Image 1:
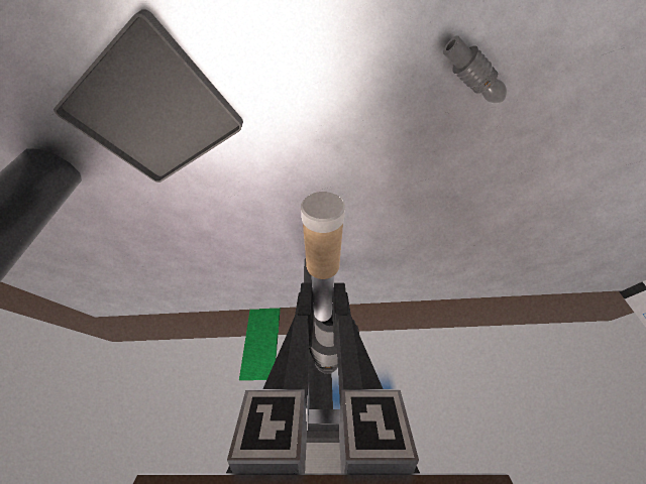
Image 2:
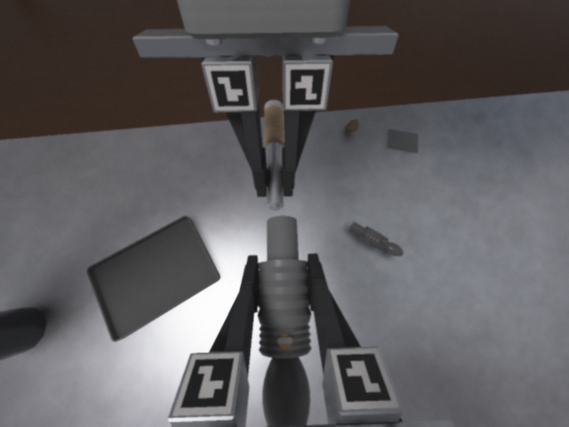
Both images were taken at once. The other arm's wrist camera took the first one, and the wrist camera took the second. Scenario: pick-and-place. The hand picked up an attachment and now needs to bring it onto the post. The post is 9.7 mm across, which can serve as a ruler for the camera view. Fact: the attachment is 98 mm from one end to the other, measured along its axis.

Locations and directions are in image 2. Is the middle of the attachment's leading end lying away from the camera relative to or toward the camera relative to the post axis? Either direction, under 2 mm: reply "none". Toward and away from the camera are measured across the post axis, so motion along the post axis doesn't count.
none

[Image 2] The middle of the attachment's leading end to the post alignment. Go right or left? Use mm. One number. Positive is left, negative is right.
+4

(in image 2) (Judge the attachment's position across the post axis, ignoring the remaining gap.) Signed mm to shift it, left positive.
4 mm
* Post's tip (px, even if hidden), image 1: (323, 313)
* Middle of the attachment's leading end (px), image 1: (329, 317)
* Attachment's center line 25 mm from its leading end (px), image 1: (328, 333)
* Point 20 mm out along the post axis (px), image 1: (323, 328)
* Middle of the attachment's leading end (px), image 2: (281, 220)
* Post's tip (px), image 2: (275, 208)
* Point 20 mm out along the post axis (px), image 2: (275, 242)
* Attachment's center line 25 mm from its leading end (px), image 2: (283, 265)
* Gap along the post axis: 7 mm
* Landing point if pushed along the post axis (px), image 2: (281, 209)
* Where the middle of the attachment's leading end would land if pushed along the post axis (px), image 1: (329, 311)
